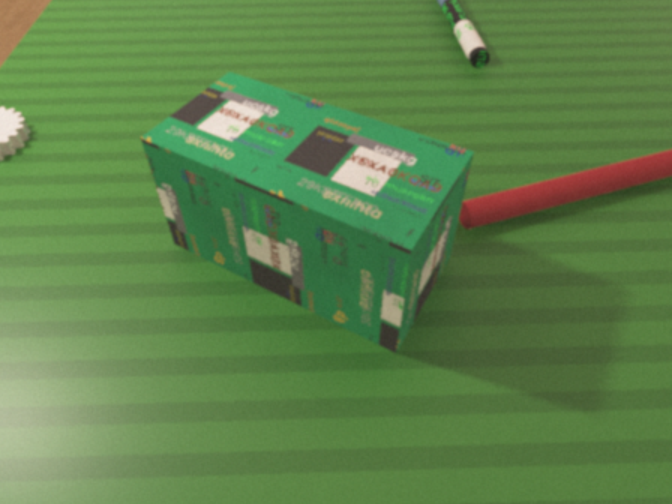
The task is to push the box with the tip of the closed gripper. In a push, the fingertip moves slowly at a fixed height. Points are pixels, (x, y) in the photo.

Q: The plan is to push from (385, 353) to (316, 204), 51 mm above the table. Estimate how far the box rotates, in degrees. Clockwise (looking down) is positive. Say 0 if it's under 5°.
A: -26
